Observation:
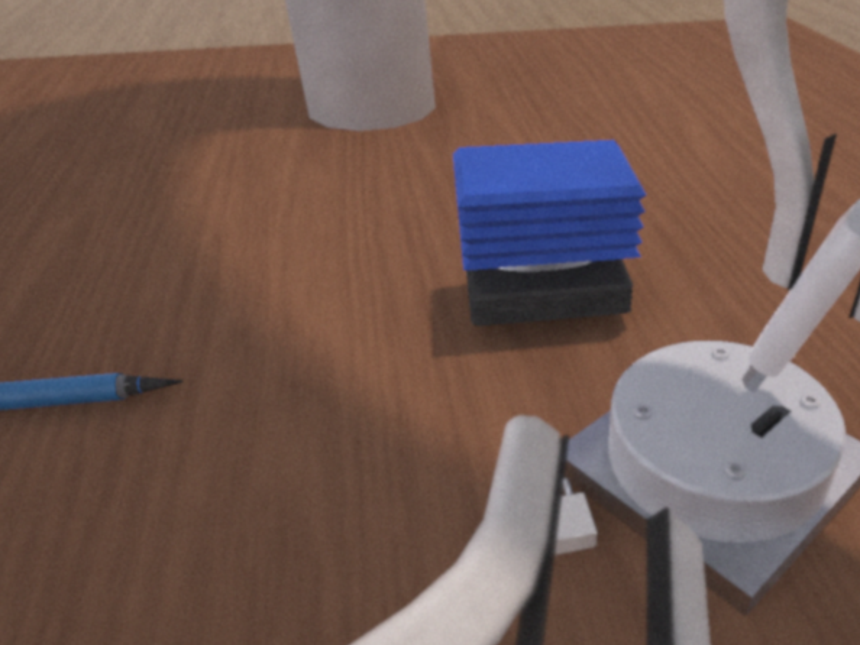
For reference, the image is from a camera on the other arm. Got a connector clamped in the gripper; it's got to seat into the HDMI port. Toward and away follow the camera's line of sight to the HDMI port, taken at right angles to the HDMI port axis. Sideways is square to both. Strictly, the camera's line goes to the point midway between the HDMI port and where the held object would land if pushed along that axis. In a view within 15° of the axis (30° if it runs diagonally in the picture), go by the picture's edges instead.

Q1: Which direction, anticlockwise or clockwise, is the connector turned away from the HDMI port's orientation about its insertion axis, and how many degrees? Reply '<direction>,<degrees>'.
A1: anticlockwise,15
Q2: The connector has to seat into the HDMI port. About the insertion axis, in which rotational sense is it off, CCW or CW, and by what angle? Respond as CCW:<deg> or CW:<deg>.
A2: CCW:15
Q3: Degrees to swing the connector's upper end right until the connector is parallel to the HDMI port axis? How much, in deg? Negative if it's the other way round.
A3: -17
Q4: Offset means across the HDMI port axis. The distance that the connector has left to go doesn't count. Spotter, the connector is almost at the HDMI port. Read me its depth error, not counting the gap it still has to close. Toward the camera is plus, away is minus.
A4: -5 mm
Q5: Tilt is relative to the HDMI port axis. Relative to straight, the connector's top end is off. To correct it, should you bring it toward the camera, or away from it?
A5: away
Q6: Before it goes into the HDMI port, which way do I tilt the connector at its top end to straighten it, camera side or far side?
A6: Far side
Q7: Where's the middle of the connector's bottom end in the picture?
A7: (755, 373)
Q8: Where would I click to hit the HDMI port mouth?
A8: (769, 419)
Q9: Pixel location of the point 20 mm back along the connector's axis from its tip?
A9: (793, 320)
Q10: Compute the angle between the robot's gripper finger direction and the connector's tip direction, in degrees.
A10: 17
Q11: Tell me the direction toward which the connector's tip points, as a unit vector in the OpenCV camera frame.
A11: [-0.27, 0.66, 0.70]
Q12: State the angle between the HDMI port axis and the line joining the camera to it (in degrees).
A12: 49
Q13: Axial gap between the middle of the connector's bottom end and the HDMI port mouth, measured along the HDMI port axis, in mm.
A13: 9 mm
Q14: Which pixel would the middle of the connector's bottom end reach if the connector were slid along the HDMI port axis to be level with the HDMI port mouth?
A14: (748, 400)
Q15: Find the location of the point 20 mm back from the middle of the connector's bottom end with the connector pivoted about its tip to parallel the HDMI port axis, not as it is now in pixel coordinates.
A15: (769, 310)
